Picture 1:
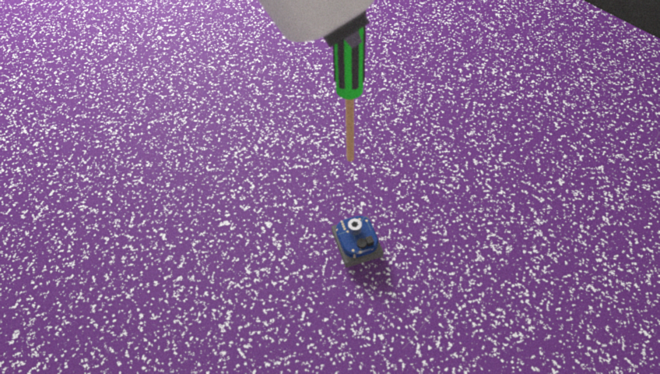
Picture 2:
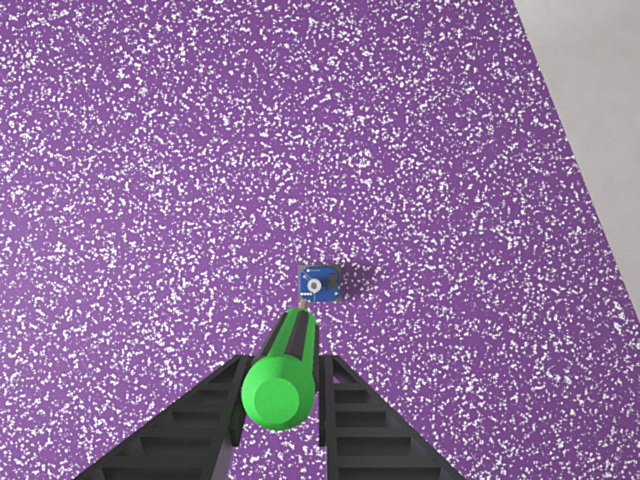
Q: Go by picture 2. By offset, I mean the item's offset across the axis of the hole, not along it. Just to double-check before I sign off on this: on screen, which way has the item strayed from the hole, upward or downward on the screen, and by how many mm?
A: Downward, 2 mm
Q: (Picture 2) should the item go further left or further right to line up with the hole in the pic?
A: further right
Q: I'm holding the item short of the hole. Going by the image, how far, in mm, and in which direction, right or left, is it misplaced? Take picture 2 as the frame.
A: 4 mm, left
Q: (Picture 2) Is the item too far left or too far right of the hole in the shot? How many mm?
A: Left, 4 mm
